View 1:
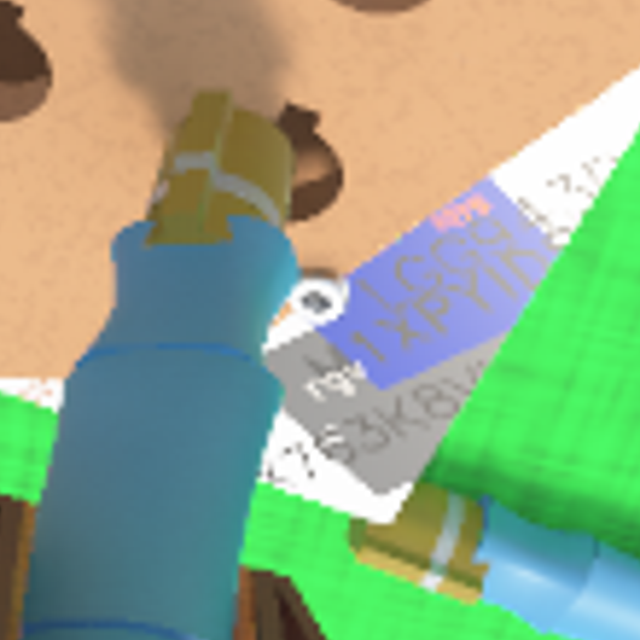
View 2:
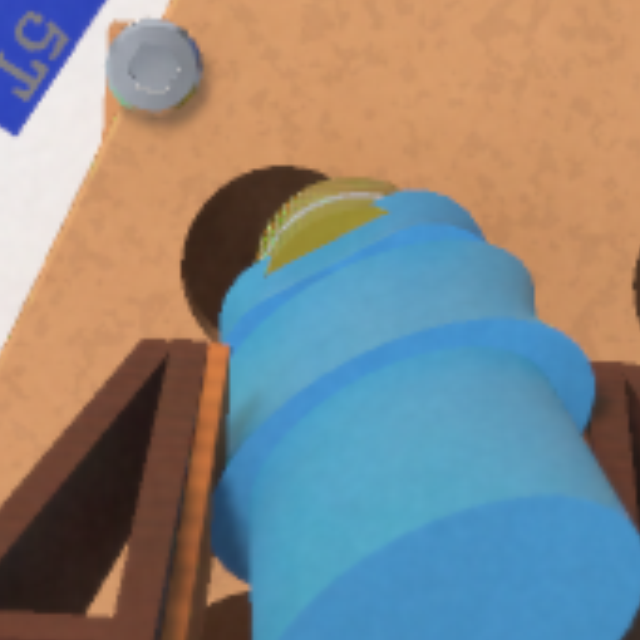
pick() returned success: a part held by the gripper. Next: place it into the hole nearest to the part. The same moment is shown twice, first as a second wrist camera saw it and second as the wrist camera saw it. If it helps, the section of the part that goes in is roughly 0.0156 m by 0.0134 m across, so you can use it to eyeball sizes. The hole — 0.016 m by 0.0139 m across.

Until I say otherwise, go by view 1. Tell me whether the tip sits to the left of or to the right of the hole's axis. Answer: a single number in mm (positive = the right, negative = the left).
-4.7
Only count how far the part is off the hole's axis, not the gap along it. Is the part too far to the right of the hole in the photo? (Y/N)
N
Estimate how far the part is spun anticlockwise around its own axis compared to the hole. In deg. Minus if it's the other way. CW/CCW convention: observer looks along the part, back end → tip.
29.9
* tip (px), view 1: (231, 155)
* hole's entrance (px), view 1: (275, 172)
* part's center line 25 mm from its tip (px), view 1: (187, 328)
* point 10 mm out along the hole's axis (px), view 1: (260, 237)
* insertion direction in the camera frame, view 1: [0.18, -0.64, 0.75]
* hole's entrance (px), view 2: (282, 267)
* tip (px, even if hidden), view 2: (351, 273)
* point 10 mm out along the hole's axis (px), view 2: (285, 288)
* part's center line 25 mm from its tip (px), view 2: (368, 332)
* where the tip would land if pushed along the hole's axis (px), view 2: (351, 272)
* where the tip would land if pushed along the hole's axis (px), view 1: (231, 155)
